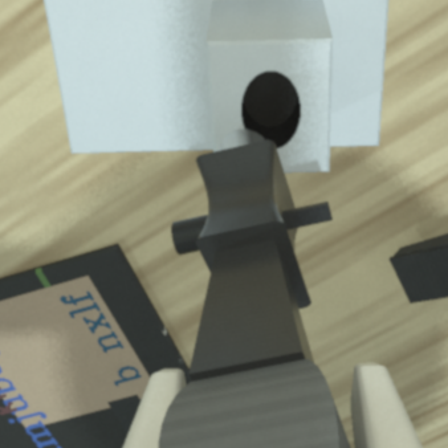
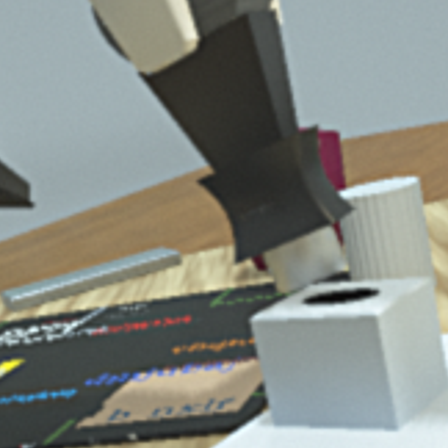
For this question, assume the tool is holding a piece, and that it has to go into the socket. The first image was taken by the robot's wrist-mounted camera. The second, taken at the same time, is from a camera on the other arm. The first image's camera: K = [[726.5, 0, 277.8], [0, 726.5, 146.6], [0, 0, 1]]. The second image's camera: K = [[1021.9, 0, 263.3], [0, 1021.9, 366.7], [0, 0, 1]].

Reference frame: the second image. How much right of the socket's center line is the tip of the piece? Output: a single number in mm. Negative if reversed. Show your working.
Tip at (314, 279), socket at (340, 296)
Gap along the axis ≈ 1.7 mm
Pushed straight in, it lands at (316, 291)
Its miss has a component of 22.8 px left
Scale that way ≈ 7.45 px/mm
Offset = 22.8 / 7.45 = 3.1 mm
=> -3.1
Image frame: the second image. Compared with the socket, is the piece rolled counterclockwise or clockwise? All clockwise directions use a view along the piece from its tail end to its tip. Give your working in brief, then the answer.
Across its tip, its midline runs from (282, 291) to (346, 267)
Matched to the socket, that would run from (286, 289) to (342, 269)
So it's rolled about 13° counterclockwise
=> Counterclockwise
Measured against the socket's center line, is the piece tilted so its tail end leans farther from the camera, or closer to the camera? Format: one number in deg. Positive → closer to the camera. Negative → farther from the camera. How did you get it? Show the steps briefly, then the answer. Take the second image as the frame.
If it were straight, the piece would be seen about 78° from end-on
It's seen about 83° from end-on
Its tail end leans 83 - 78 = 5° farther from the camera, so its tip points closer to the camera
=> -5
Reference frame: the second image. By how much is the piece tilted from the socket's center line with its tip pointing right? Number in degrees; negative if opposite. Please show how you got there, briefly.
Tip at (314, 279)
30 mm back along its center line: (221, 73)
If it were straight, that would be at (268, 56)
The difference has a component of 50.2 px left
At about 7.67 px/mm, that's 50.2 / 7.67 = 6.5 mm
Its tail end leans asin(6.5 / 30) = 13° that way, so its tip points right
=> 13
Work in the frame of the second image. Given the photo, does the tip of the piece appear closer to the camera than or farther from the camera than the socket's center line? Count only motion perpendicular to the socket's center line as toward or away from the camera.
Farther
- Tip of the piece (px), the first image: (247, 157)
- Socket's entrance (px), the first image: (271, 111)
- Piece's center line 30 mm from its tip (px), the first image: (264, 365)
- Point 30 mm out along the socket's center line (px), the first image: (278, 260)
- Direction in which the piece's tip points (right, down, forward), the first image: [-0.09, -0.68, 0.73]
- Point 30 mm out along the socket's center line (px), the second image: (295, 64)
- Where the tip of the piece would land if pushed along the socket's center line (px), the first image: (247, 151)
